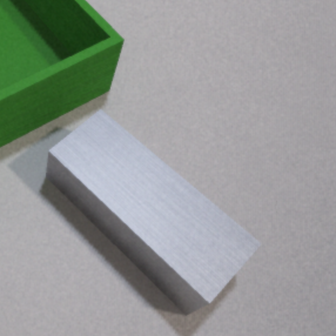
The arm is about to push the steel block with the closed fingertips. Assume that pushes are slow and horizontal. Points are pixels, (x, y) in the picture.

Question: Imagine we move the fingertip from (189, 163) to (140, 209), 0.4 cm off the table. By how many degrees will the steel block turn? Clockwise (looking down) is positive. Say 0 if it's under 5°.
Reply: 0
